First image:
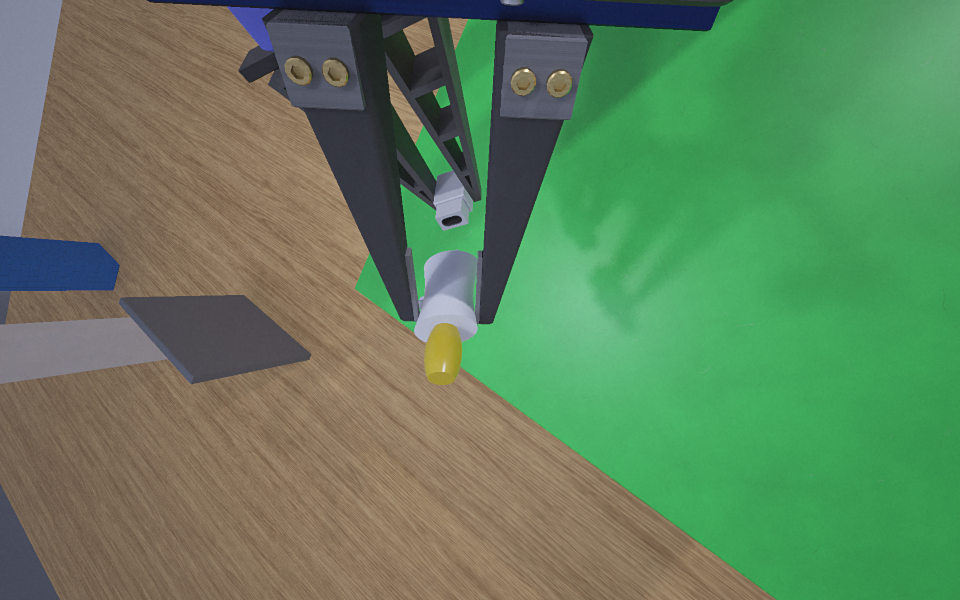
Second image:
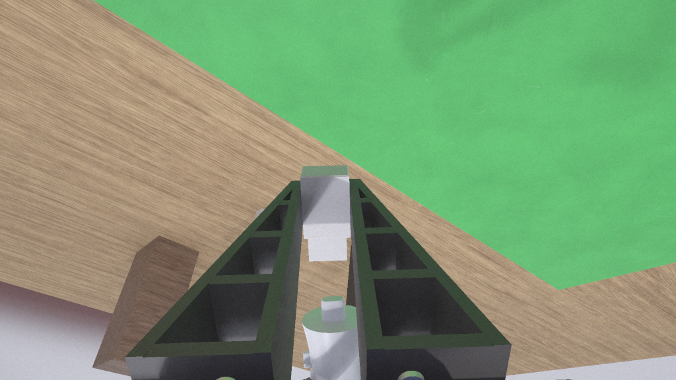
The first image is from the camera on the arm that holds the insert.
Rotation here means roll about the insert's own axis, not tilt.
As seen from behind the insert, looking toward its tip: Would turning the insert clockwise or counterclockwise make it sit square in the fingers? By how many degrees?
Clockwise, 22°
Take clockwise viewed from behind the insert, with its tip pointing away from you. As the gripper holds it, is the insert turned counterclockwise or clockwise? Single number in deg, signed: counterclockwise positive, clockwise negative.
22
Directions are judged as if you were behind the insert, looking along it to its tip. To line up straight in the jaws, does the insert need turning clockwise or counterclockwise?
Clockwise
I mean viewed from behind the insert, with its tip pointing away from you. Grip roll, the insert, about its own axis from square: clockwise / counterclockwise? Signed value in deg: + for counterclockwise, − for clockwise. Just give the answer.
22
